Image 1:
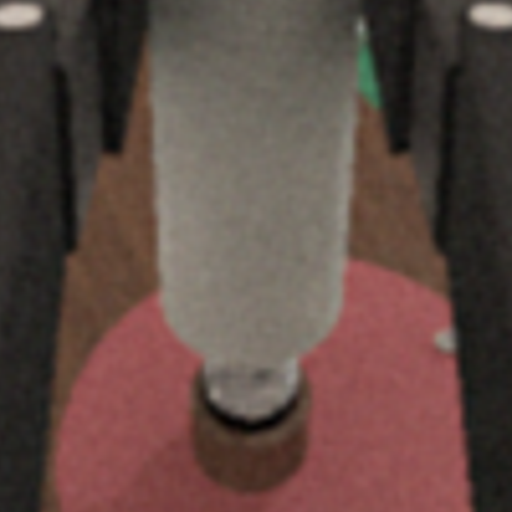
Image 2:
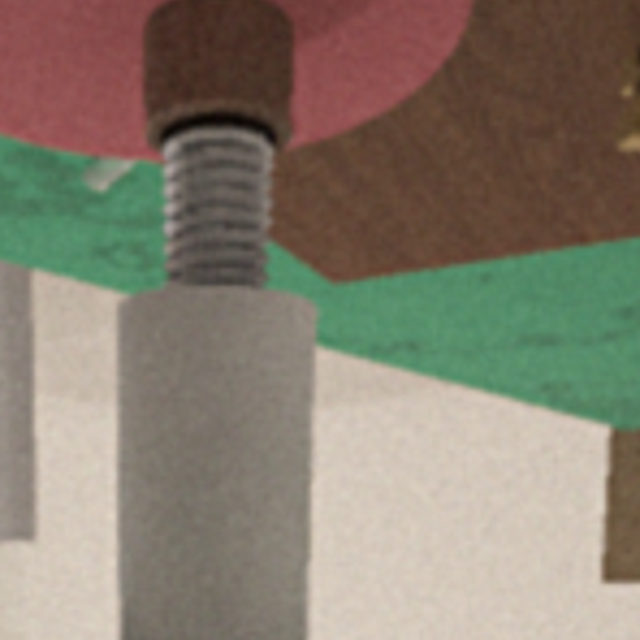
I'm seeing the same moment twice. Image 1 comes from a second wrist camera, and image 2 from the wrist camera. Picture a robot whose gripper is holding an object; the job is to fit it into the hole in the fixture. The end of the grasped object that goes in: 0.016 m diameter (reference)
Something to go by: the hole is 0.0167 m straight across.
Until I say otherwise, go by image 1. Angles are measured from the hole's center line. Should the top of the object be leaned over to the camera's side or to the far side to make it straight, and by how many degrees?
To the camera's side, 2.1 degrees.
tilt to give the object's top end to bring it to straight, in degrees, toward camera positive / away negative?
+2.1°
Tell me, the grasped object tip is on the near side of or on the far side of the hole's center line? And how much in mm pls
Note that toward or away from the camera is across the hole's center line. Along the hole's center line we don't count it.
2 mm to the far side
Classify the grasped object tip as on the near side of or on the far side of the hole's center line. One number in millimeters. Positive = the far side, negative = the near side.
2
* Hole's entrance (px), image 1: [250, 391]
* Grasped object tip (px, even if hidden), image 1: [250, 379]
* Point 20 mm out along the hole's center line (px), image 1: [251, 316]
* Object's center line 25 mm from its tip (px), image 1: [252, 279]
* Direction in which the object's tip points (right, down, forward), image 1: [-0.01, 0.84, 0.55]
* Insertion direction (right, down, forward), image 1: [0.00, 0.82, 0.58]
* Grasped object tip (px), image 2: [218, 148]
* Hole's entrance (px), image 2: [218, 138]
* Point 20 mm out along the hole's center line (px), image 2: [217, 287]
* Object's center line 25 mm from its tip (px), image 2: [216, 331]
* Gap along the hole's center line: 0 mm
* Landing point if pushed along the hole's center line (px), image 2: [218, 145]
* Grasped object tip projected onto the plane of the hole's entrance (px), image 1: [250, 381]
